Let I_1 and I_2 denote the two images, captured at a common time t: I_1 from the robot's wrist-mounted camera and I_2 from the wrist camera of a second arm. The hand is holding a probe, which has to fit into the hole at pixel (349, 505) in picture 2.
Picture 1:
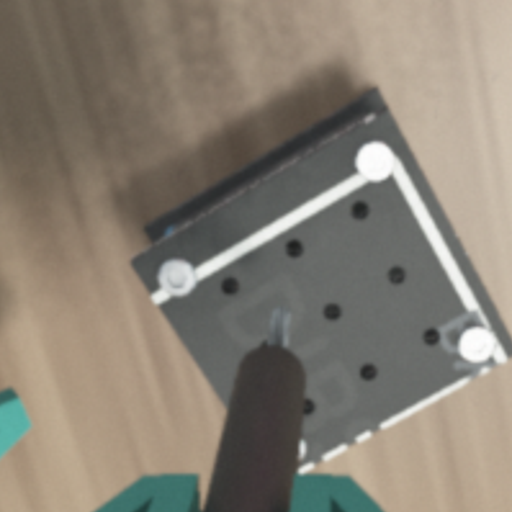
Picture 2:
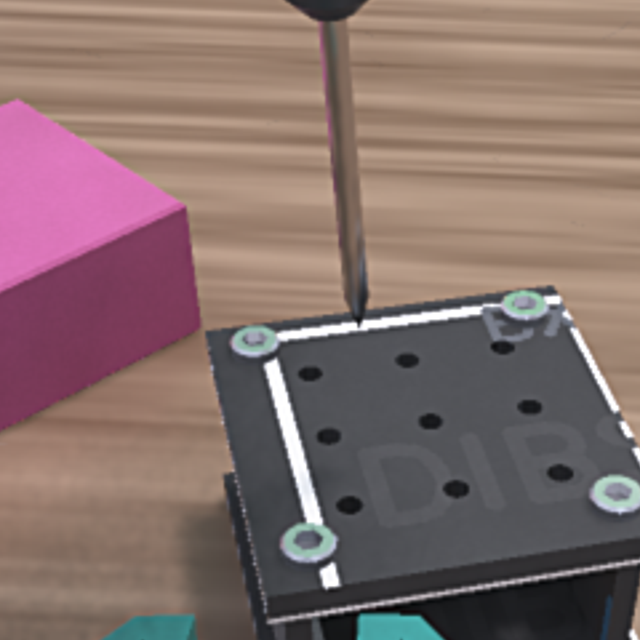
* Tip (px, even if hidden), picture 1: (282, 308)
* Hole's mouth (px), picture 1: (230, 286)
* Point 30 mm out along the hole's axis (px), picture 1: (222, 344)
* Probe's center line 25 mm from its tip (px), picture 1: (274, 356)
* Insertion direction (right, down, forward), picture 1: [-0.06, -0.43, 0.90]
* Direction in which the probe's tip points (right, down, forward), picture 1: [-0.02, -0.39, 0.92]
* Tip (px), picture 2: (359, 327)
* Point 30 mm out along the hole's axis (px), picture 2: (341, 263)
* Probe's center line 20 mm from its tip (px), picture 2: (343, 149)
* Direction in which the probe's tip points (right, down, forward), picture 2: [0.05, 0.64, 0.77]
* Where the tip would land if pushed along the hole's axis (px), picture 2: (362, 455)
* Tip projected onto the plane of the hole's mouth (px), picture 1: (282, 277)
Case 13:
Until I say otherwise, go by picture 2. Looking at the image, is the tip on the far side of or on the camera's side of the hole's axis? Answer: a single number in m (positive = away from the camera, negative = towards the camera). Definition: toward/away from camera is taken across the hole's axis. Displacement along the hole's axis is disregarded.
0.0083
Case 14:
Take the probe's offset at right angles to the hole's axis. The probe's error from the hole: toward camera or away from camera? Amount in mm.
Away from camera, 8.3 mm.
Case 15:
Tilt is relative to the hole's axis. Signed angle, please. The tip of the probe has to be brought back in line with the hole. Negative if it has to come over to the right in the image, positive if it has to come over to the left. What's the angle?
2.9°
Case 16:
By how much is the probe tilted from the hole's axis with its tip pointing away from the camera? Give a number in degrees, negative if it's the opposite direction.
1.4
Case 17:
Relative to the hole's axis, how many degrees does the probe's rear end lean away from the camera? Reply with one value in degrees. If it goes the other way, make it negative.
-1.4
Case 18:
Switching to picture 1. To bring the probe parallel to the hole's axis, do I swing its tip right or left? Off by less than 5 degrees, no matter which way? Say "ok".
ok
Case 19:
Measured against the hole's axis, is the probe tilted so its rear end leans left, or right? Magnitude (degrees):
2.5 degrees left
